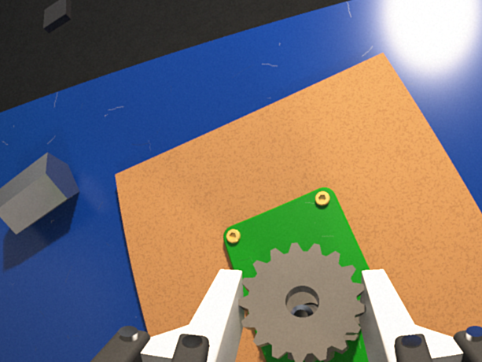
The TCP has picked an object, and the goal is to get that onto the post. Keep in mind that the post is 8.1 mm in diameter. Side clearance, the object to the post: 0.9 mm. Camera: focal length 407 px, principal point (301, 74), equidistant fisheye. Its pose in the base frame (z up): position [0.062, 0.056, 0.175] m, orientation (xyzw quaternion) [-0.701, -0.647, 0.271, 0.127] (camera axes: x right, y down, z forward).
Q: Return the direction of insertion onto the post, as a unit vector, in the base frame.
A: [0.00, 0.00, -1.00]

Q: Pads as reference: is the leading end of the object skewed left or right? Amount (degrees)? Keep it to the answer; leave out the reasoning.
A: 0°

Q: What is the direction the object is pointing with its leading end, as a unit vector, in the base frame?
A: [0.13, -0.22, -0.97]

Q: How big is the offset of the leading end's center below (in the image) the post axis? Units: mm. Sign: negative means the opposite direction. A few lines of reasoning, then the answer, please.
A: Leading end at (302, 306), post at (300, 316)
Gap along the axis ≈ 4.8 mm
Pushed straight on, it lands at (305, 306)
Its miss has a component of 9.7 px up in the image
Scale that way ≈ 2.92 px/mm
Offset = 9.7 / 2.92 = 3.3 mm
Answer: -3.3

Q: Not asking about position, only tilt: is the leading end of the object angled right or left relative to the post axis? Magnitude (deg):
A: 12° left

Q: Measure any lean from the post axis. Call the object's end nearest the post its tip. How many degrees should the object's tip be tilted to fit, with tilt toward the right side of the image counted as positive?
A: 12°

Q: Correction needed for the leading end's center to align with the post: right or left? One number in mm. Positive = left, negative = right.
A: +1.6

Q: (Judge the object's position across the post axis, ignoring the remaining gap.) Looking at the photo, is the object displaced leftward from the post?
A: No

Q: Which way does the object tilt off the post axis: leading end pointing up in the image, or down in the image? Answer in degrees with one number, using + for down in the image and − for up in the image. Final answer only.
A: +7

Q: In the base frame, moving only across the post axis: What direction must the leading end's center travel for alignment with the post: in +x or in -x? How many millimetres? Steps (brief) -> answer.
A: Move right ≈ -1.6 mm, along [0.02, 1.00, 0.00]
Move down in the image ≈ 3.3 mm, along [1.00, -0.02, 0.00]
x: -1.6 × 0.02 + 3.3 × 1.0 = 3.3 mm
Answer: 3.3 mm +x
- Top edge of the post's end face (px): (300, 309)
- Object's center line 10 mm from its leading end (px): (302, 302)
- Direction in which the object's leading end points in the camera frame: [0.00, 0.65, 0.76]
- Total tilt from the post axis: 14°
